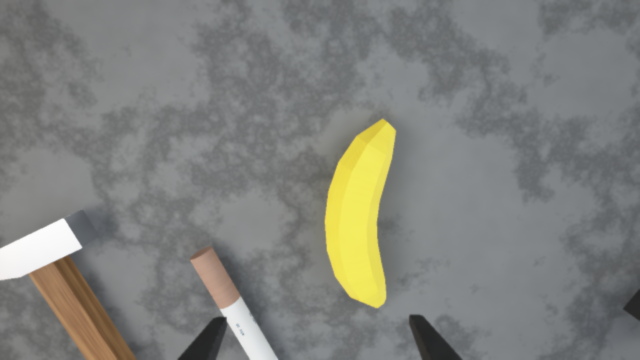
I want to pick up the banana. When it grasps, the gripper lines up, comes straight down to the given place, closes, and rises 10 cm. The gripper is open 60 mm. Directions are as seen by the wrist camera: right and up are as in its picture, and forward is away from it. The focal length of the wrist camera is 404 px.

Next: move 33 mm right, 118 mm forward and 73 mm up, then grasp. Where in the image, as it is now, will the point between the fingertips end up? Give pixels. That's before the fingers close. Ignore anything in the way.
(372, 136)

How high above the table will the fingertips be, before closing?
12 mm

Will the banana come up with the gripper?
No.

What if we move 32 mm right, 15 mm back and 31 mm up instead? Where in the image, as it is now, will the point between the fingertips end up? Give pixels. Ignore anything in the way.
(425, 232)

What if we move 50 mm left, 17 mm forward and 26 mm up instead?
(182, 233)

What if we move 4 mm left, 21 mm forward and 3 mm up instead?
(306, 294)

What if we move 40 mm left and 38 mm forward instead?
(223, 289)

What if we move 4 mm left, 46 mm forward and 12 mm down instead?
(309, 311)

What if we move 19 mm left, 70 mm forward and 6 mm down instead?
(281, 284)
